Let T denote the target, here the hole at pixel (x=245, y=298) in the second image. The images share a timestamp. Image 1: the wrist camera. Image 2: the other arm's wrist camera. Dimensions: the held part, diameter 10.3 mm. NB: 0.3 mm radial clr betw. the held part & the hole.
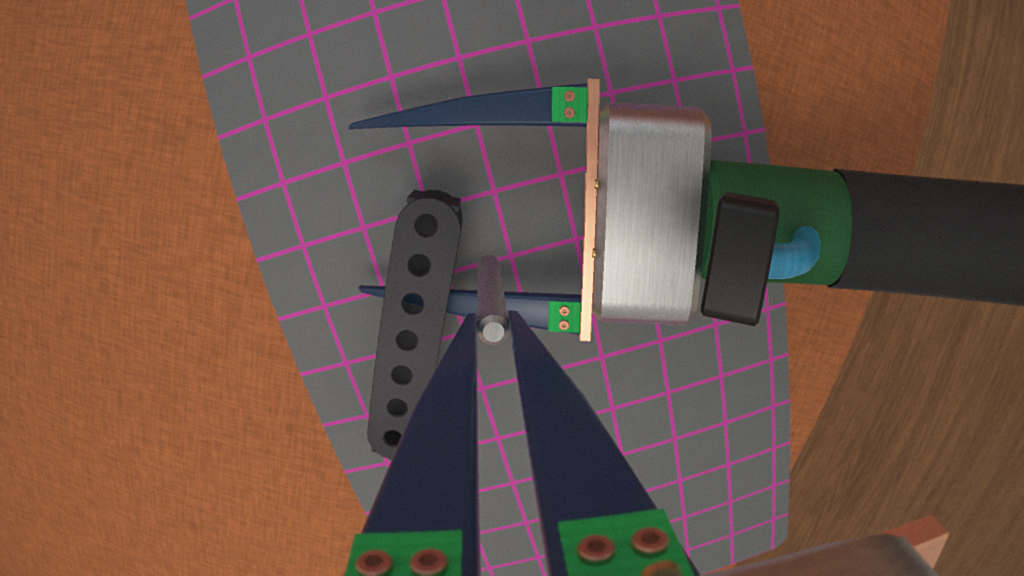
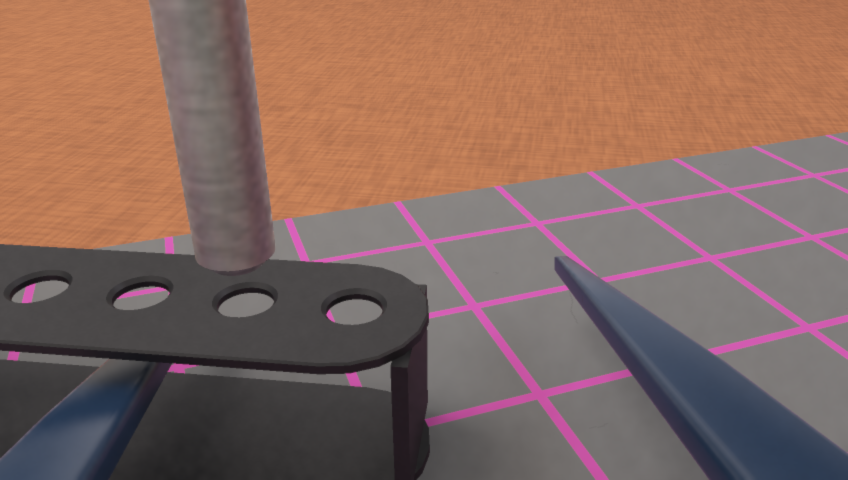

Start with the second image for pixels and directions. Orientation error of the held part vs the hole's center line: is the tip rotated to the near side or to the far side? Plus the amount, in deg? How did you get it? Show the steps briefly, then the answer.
Tip at (237, 262)
30 mm back along its center line: (202, 31)
If it were straight, that would be at (202, 31)
The difference has a component of 0.0 px to the near side
At about 1.89 px/mm, that's 0.0 / 1.89 = 0.0 mm
Its rear end leans asin(0.0 / 30) = 0° that way
Answer: 0 degrees
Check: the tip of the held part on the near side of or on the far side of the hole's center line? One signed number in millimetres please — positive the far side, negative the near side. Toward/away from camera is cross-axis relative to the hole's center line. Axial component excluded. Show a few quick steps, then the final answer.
The second image: tip at (237, 262), hole at (245, 298)
The first image: tip at (488, 264), hole at (419, 265)
Let g be the gap along the axis, d the offset away from the second image's camera, and s the offset to the right in the second image
s ≈ -0.3 mm
In the second image it looks 4.9 mm out along the axis: 0.85 g + 0.53 d = 4.9
In the first image it looks 29.6 mm across the axis (right is positive): -0.81 d - 0.58 s = 29.6
Solving: g = 28.4 mm, d = -36.3 mm
Answer: -36.3
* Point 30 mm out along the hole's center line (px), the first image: (412, 281)
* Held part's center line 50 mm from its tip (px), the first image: (491, 298)
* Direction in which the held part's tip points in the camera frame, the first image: [-0.08, -0.30, 0.95]
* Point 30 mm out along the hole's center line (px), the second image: (223, 152)
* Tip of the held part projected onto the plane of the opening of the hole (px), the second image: (261, 424)
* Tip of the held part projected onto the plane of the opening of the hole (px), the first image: (487, 250)
